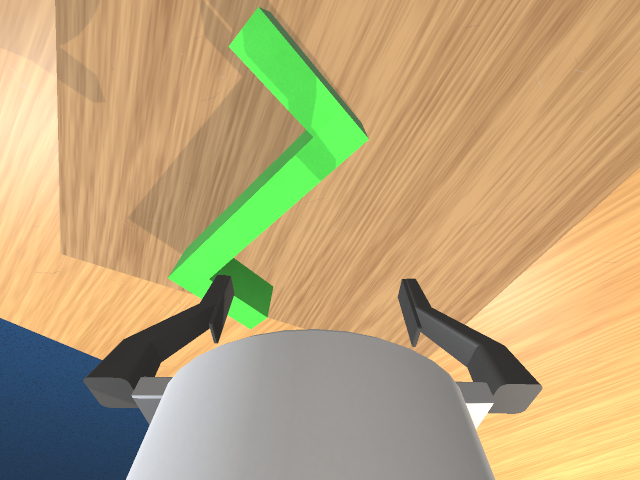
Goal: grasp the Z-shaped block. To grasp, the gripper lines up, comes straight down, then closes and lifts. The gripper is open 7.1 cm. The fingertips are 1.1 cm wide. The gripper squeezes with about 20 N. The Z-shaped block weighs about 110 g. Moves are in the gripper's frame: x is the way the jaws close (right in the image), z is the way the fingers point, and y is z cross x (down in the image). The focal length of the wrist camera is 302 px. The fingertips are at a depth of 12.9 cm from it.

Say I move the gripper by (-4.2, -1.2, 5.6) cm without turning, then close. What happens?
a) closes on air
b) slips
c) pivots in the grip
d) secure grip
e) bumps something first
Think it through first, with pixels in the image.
Open fingertips: (179, 198) and (306, 201)
Their height above the table: 1.3 cm
Way in: clear.
The fingers overlap it by 1.7 cm from their tips.
Width at the pads: 3.2 cm
Once gripped, the pads press on it about 5° from head-on.
Weight: about 110 g
Center of mass: (258, 205), 0.4 cm horizontally from the middle of where it's gripped
The pads can hold that.
Answer: d

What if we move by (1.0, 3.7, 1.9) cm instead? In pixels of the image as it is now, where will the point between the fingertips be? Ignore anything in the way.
(333, 311)

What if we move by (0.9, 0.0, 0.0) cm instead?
(336, 286)

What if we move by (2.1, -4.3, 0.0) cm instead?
(377, 195)

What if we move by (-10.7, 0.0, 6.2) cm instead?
(136, 210)
